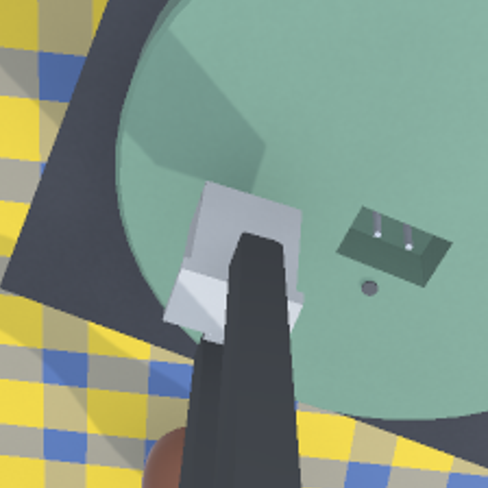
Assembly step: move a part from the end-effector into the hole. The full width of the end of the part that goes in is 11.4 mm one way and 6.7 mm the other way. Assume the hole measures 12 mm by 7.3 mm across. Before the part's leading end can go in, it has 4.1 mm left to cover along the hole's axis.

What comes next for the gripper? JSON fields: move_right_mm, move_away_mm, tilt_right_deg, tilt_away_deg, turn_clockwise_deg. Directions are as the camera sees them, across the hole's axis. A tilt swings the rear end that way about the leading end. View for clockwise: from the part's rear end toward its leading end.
{"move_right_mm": 17.4, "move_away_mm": 6.5, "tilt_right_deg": 1, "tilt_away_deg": -2, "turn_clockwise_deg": 5}
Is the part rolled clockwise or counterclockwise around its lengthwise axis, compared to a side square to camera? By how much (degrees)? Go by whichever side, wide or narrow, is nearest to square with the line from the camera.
clockwise, 11 degrees
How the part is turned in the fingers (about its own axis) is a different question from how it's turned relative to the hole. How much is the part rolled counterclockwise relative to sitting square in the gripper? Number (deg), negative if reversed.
0
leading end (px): (245, 216)
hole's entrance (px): (393, 247)
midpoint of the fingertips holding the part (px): (237, 291)
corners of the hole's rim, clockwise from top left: (362, 205), (453, 242), (424, 287), (335, 252)
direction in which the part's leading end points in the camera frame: [0.07, -0.59, 0.81]
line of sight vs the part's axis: 34 degrees
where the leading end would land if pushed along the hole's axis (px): (247, 198)
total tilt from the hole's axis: 2 degrees
